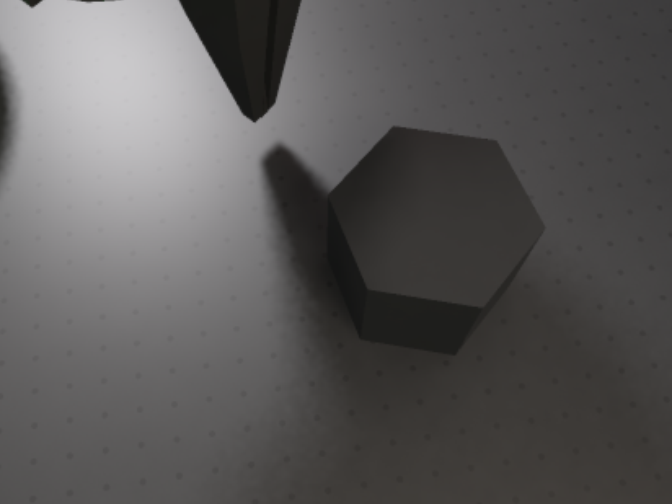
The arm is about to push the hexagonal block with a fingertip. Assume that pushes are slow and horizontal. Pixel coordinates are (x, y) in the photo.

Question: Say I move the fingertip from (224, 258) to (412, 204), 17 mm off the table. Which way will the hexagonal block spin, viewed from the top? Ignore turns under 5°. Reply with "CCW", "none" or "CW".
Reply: CW

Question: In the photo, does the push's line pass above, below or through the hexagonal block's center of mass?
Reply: Above it

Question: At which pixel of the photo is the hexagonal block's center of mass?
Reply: (425, 244)

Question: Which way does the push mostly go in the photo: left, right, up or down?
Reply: right
